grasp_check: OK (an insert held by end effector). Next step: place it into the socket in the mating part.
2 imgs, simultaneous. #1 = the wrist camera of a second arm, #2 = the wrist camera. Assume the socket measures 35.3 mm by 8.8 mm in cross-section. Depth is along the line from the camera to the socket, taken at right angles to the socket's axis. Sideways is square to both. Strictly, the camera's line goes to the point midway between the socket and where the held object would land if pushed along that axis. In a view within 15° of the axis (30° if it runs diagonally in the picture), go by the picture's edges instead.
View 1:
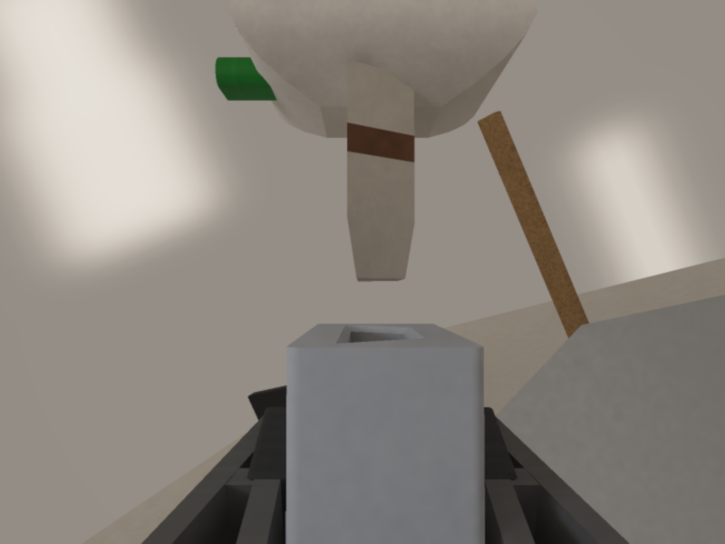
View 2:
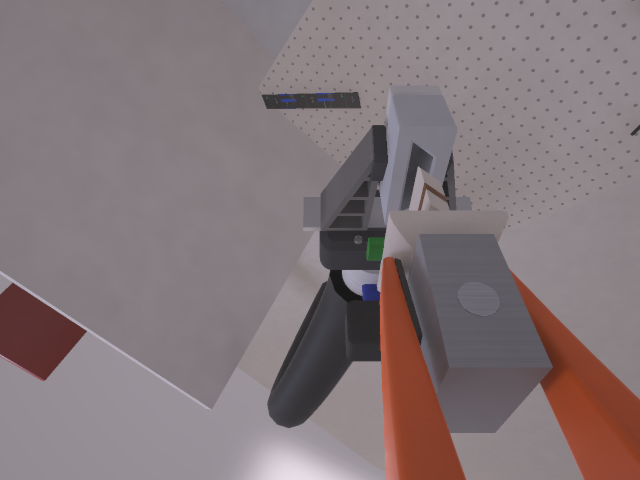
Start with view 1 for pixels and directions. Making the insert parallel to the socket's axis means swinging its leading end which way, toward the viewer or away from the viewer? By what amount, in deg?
0°
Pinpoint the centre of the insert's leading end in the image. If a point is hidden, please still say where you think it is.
(379, 279)
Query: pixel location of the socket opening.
(379, 332)
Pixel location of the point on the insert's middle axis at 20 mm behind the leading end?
(379, 142)
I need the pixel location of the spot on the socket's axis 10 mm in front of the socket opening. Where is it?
(379, 262)
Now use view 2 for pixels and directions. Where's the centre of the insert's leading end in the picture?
(420, 193)
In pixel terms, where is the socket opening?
(417, 181)
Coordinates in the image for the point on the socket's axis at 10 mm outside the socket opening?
(421, 197)
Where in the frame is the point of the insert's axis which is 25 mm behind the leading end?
(432, 240)
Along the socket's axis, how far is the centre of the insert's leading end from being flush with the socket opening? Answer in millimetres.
7.5 mm
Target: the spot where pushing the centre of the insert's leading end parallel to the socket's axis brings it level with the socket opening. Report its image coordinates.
(417, 181)
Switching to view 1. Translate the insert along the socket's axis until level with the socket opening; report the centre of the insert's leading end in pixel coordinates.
(379, 332)
